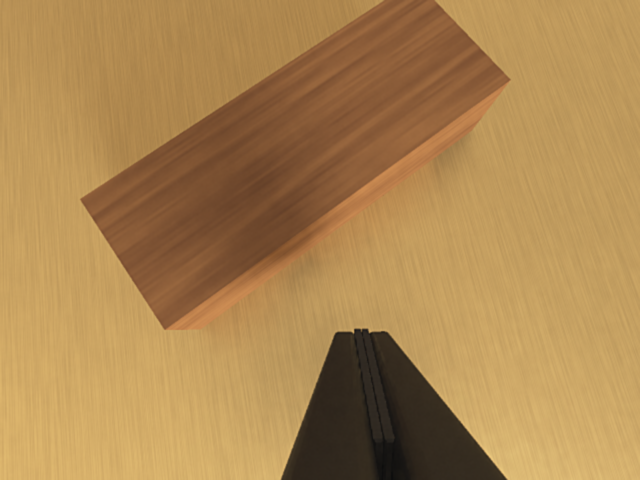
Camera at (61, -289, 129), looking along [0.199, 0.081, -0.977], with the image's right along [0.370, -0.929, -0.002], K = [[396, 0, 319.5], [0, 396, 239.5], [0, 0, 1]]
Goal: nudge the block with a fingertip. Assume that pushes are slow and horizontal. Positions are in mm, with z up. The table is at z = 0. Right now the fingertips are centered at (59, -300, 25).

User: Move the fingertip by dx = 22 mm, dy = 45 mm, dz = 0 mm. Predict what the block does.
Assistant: It slides, and turns clockwise by about 20° (seen from above).
